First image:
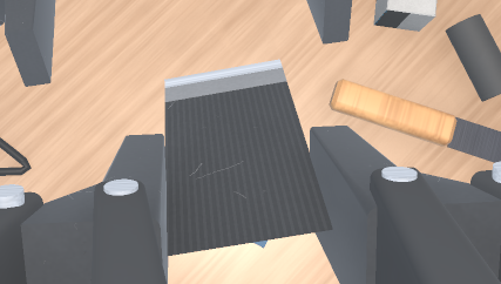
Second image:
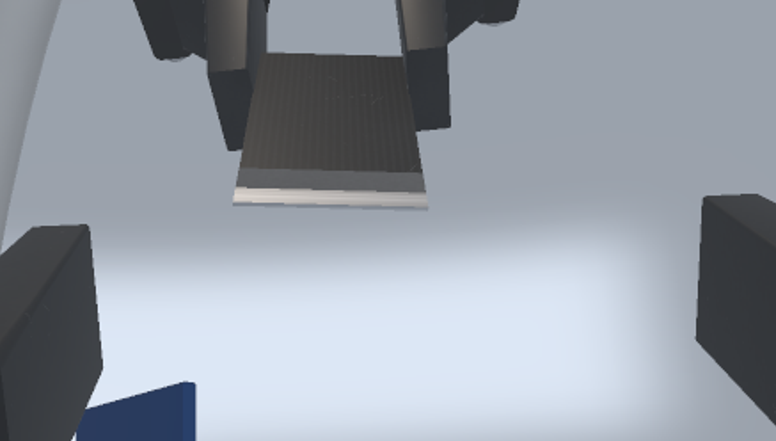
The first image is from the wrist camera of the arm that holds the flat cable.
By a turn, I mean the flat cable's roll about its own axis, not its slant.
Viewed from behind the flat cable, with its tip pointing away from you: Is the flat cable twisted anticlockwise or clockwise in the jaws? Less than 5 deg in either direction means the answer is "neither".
anticlockwise
